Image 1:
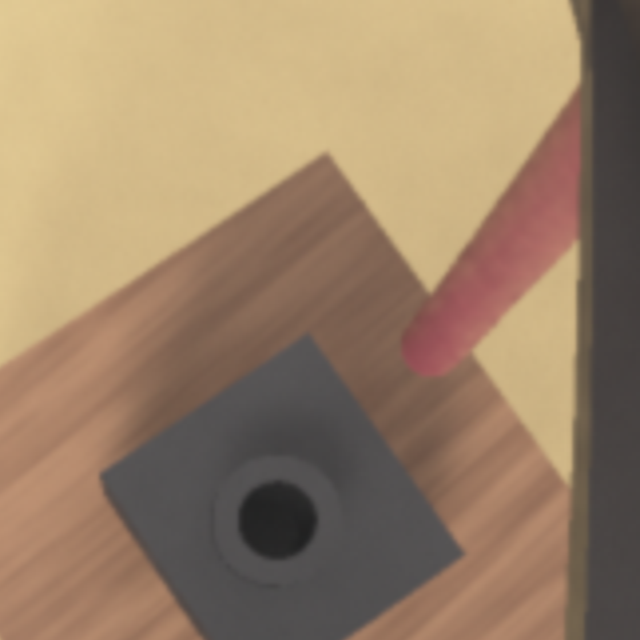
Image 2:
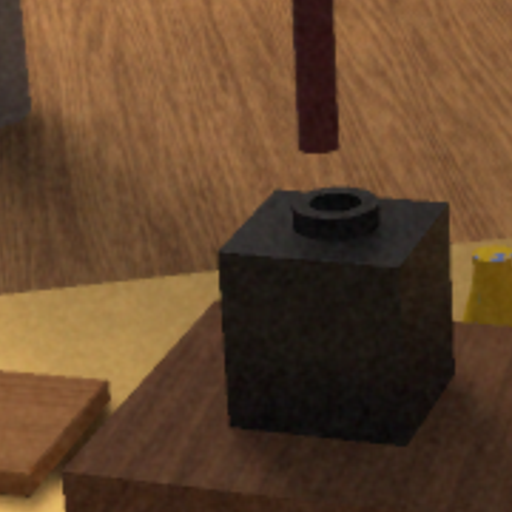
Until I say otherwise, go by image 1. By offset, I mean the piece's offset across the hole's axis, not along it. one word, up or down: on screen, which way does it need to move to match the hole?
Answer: down

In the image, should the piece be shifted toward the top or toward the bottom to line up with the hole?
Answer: Toward the bottom

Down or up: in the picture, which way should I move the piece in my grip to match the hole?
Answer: down

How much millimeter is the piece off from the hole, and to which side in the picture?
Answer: 16.3 mm to the right

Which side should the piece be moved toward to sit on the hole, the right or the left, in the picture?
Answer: left
